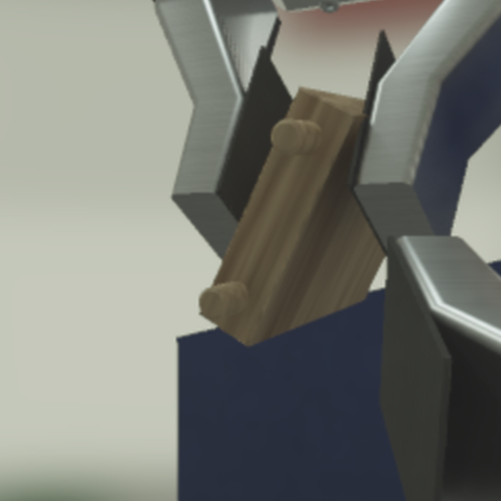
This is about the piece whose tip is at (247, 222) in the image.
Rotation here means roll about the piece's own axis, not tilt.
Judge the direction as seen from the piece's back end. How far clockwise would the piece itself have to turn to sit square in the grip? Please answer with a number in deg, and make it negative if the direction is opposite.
30

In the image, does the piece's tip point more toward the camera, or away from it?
toward

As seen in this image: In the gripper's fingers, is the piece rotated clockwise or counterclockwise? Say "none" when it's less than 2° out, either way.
clockwise
